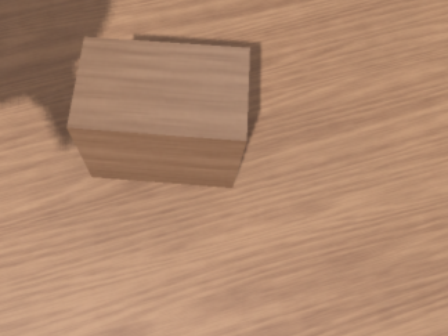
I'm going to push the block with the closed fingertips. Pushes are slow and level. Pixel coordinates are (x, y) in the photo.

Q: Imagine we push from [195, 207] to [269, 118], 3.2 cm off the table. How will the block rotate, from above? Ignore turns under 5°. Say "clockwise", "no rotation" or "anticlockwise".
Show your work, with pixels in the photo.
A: In the photo, it goes mostly up.
The center of mass is at [164, 118]. Projected to the push's height, it's at [163, 108].
The push's line passes right of the center of mass.
Pushing up, right of the center of mass, turns it counterclockwise.
Answer: anticlockwise
